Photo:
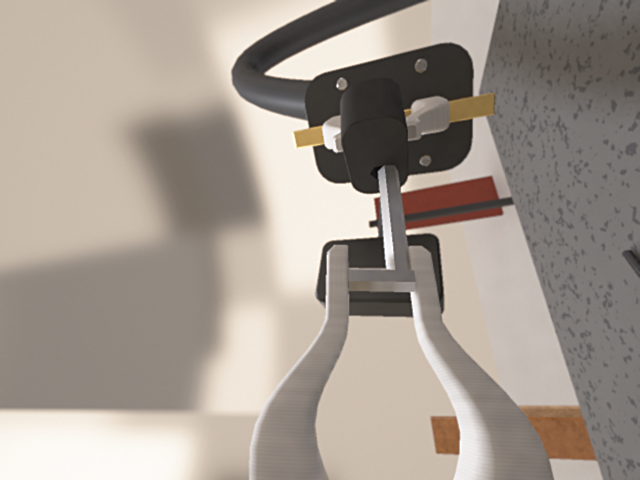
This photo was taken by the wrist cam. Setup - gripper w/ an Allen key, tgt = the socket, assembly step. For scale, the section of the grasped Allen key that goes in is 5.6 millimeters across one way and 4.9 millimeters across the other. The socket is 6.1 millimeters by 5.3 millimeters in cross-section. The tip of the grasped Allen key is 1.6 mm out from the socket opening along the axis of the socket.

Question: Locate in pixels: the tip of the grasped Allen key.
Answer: [387, 170]

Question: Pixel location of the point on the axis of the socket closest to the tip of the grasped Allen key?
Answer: [380, 176]

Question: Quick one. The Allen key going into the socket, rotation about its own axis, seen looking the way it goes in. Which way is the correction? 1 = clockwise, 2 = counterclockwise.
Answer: 2

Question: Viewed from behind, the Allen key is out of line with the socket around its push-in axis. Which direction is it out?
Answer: Clockwise

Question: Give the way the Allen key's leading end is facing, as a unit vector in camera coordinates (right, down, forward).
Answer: [0.03, -0.86, 0.50]

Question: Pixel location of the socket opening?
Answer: [380, 172]

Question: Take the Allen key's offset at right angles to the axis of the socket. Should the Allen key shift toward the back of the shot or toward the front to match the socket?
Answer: Toward the back

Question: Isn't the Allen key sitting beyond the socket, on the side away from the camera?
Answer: No

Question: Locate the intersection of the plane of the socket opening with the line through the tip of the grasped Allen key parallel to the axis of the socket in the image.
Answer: [387, 166]

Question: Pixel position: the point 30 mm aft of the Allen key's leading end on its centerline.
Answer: [398, 266]

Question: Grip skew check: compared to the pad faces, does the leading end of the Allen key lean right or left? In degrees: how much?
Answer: 0°

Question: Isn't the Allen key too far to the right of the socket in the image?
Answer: Yes

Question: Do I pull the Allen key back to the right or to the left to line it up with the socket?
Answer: left

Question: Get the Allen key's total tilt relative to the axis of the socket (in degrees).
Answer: 0°
